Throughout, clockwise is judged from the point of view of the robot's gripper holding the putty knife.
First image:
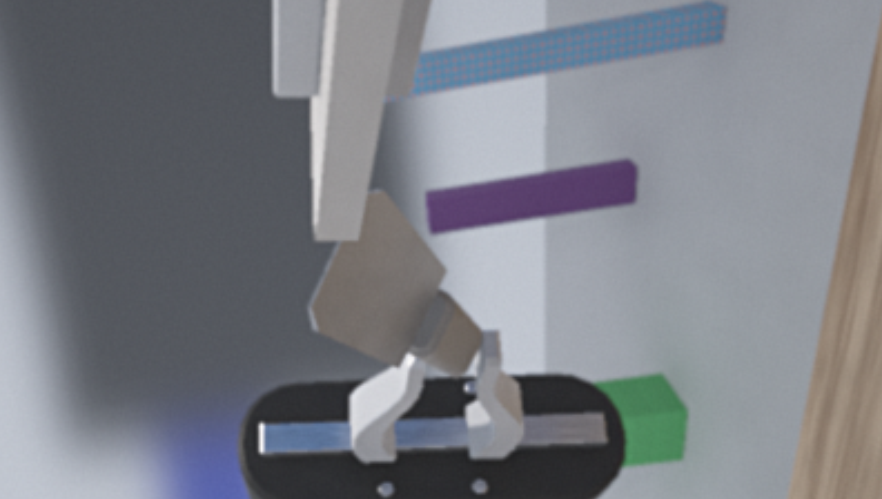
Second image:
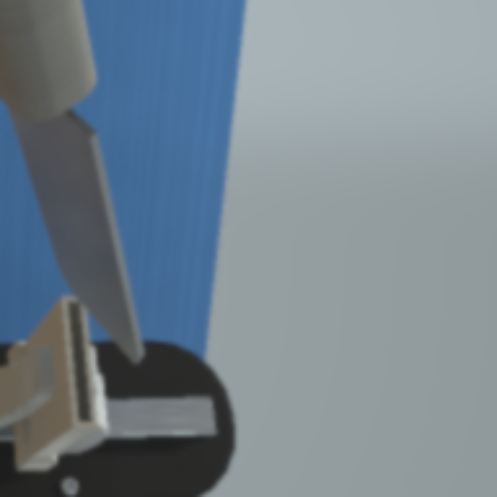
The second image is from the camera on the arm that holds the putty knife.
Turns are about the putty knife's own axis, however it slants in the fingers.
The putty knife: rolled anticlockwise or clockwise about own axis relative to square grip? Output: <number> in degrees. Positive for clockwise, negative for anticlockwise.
-28

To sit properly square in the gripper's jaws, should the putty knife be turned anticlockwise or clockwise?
Clockwise
